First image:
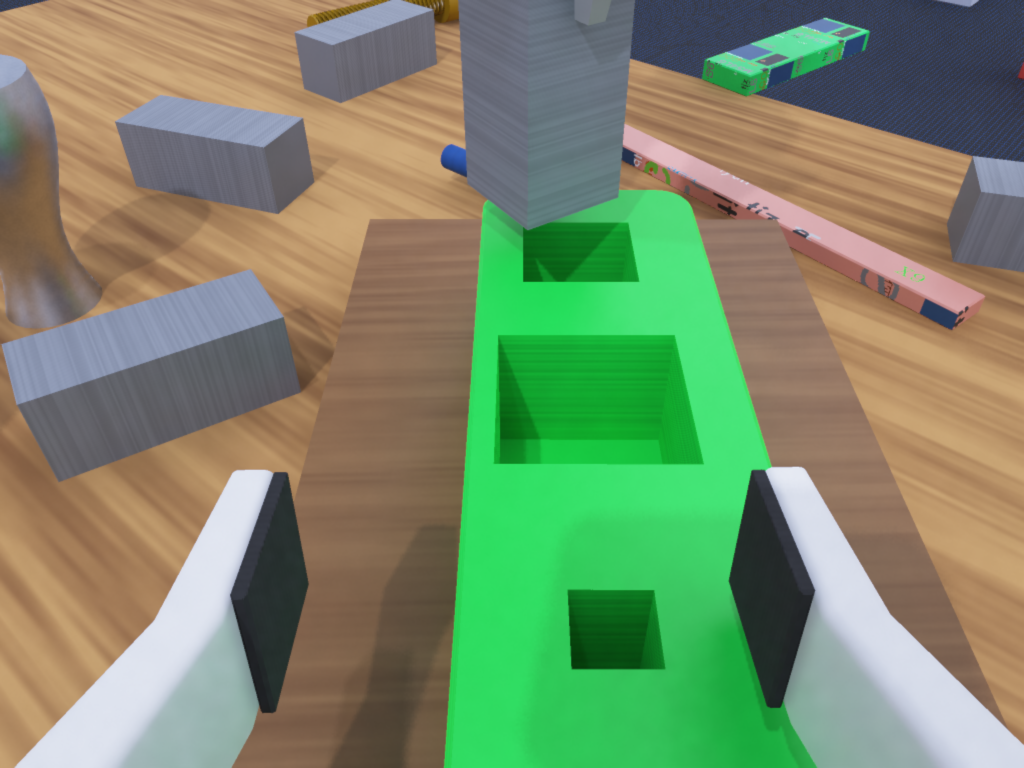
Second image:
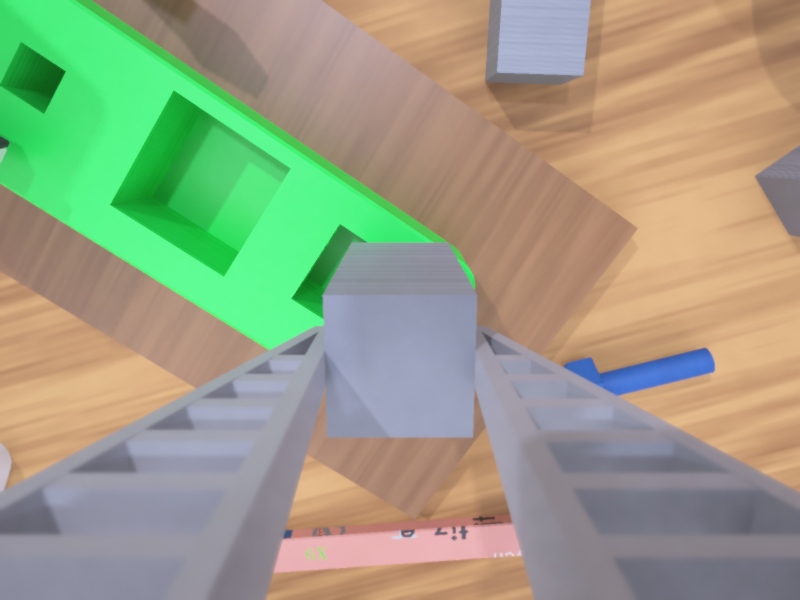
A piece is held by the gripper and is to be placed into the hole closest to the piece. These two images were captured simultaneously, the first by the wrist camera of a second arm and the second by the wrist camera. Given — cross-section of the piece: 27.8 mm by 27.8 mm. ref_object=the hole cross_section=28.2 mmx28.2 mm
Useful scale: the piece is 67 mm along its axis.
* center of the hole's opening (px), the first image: [578, 250]
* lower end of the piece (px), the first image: [541, 190]
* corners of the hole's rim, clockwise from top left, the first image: [523, 222], [628, 222], [639, 282], [523, 282]
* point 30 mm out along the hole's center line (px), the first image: [584, 139]
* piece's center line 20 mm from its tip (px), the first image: [543, 115]
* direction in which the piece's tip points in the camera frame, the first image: [0.01, 0.75, 0.66]
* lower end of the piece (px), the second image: [399, 289]
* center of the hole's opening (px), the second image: [353, 286]
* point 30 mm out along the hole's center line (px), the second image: [345, 311]
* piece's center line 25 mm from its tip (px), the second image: [399, 311]
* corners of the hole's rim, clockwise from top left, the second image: [339, 223], [416, 274], [366, 346], [291, 298]
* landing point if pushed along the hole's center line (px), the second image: [399, 281]
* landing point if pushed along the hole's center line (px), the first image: [541, 228]

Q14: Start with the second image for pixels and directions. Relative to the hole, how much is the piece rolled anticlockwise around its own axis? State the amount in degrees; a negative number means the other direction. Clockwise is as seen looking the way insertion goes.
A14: 34

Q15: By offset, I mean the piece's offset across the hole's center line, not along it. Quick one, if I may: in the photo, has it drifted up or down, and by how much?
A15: Up, 1.5 mm

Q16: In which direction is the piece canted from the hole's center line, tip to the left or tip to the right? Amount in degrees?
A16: 0 deg

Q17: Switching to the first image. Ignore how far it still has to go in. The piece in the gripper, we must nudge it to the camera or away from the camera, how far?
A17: To the camera, 10.6 mm.

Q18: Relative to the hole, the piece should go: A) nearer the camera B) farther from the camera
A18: A
